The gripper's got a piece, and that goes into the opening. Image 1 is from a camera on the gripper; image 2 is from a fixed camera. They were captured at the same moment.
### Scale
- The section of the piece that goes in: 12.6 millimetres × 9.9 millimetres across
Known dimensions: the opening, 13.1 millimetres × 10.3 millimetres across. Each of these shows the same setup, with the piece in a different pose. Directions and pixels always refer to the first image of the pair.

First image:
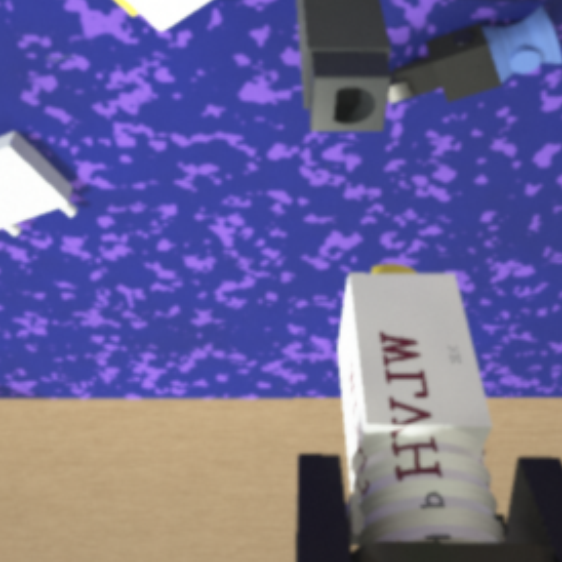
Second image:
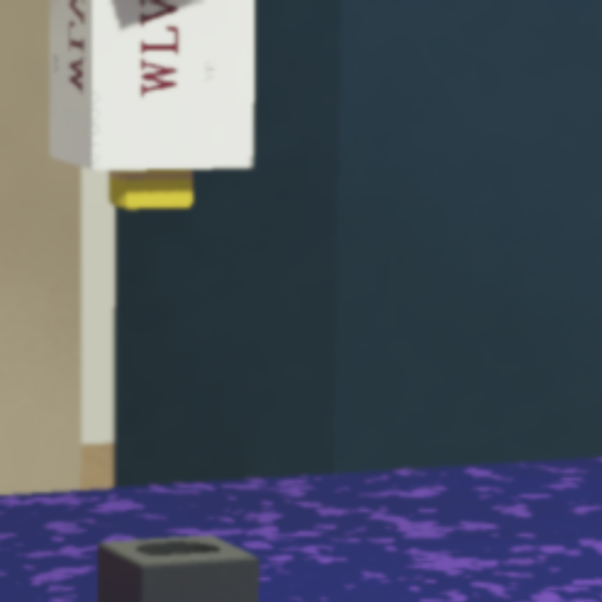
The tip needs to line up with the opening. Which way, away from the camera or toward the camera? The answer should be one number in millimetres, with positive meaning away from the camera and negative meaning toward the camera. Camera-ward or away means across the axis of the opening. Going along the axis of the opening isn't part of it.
4

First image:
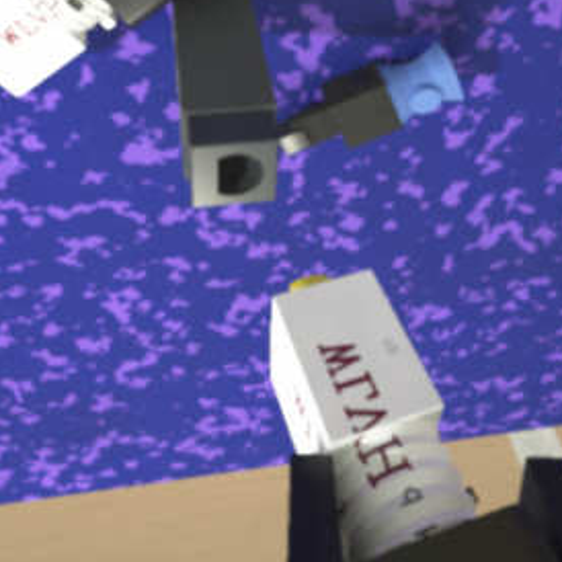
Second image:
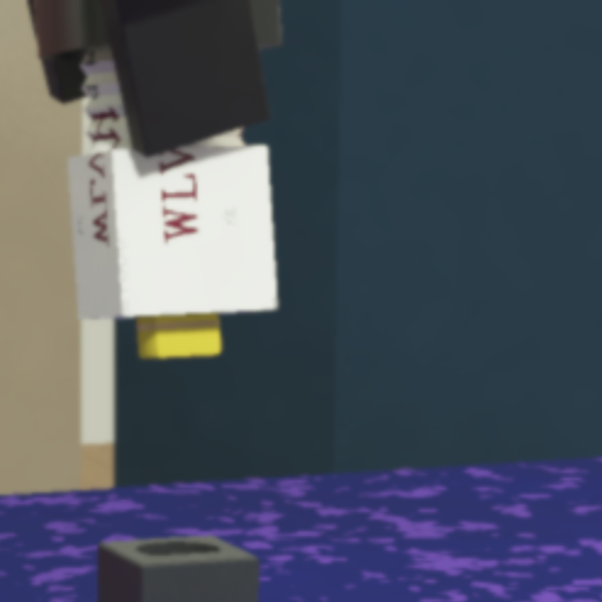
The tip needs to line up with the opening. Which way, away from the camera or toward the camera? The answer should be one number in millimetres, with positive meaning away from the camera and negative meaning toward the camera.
-6

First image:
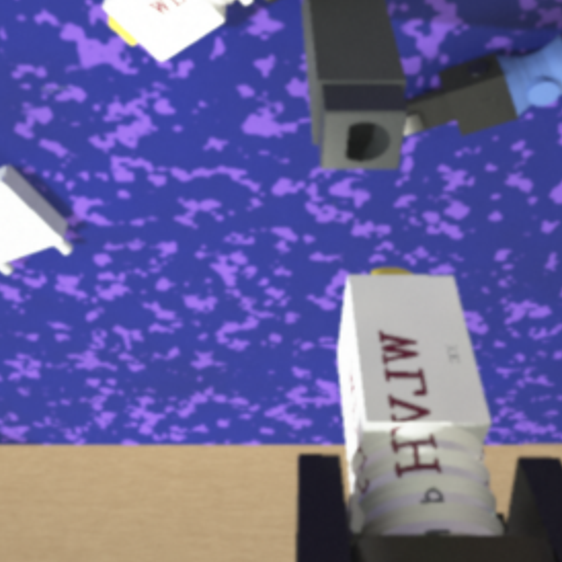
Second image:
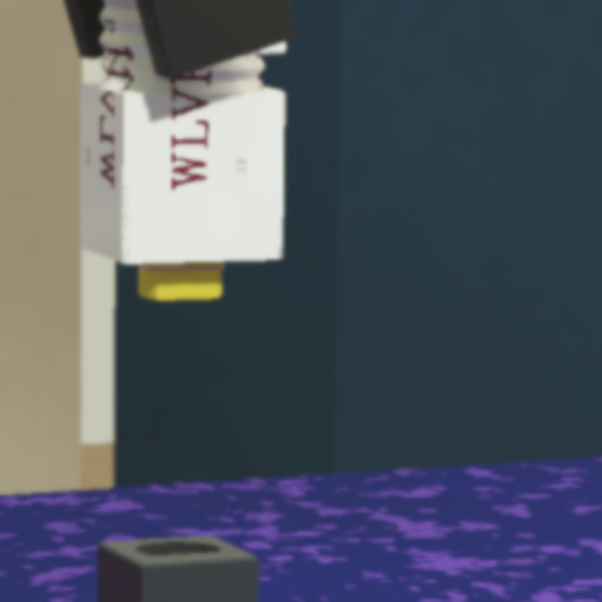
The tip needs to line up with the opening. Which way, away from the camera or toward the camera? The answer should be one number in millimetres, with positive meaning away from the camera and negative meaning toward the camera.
0

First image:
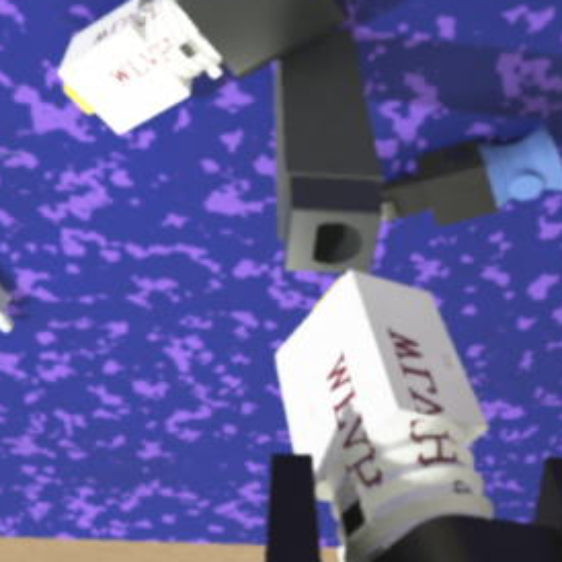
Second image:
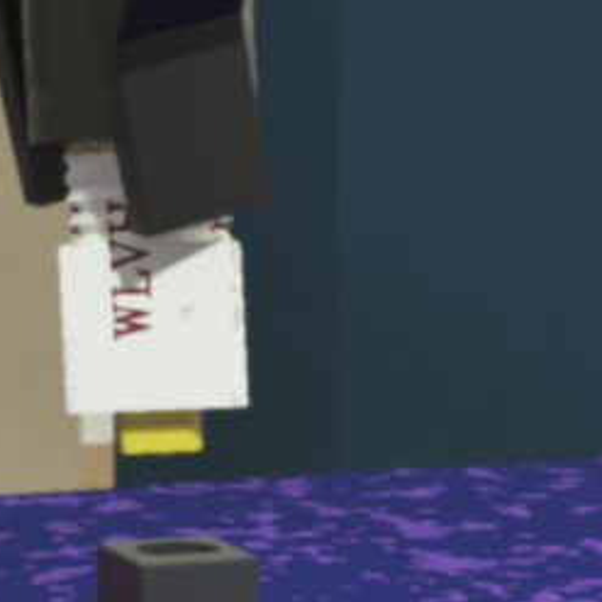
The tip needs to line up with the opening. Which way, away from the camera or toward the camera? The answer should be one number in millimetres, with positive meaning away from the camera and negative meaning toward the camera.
3

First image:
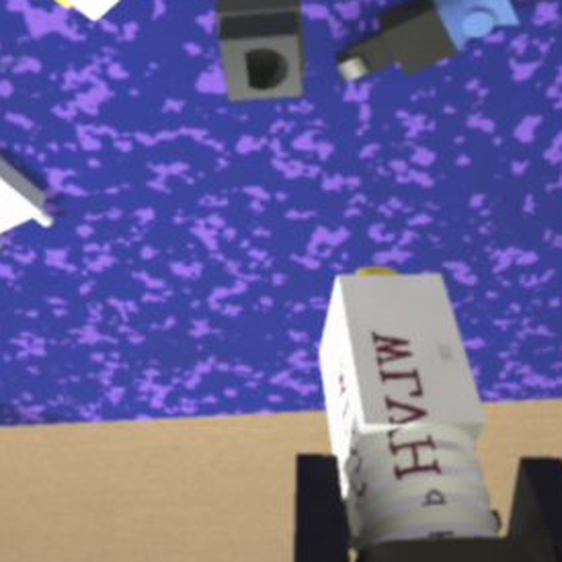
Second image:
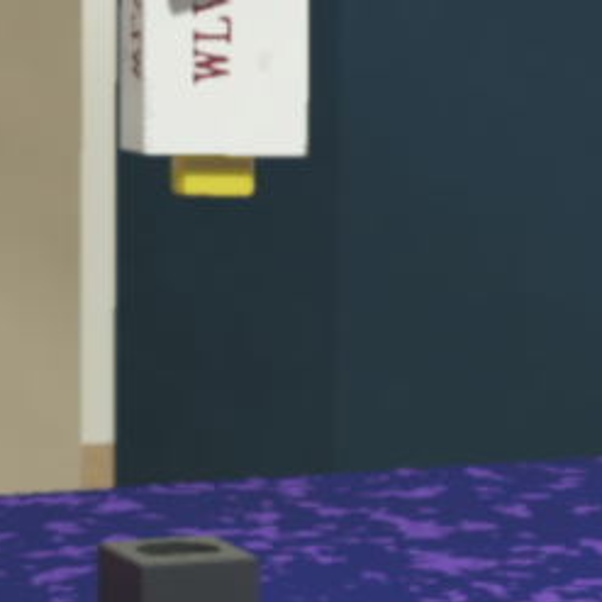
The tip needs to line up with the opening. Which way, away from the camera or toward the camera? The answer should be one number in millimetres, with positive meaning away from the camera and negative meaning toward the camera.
-13

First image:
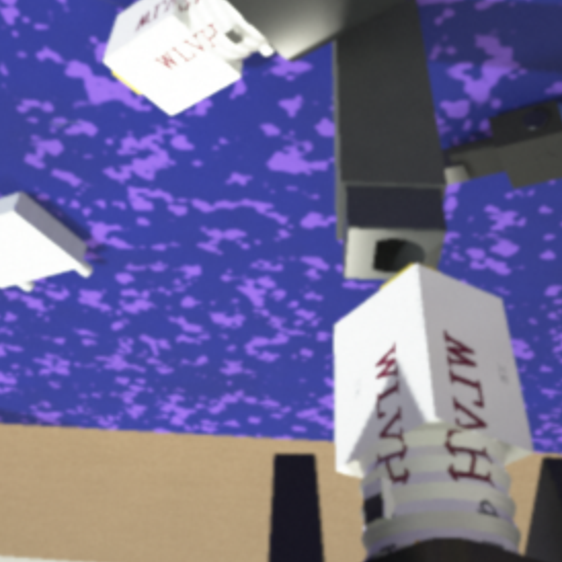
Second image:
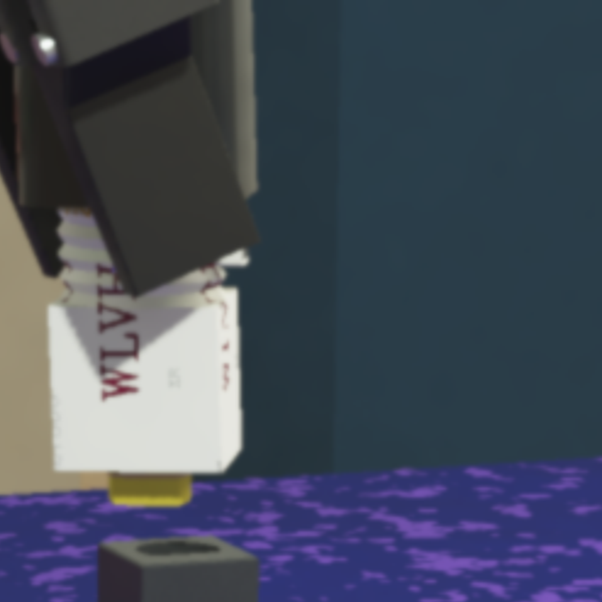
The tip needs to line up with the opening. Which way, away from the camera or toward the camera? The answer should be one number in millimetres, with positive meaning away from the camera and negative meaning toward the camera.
3
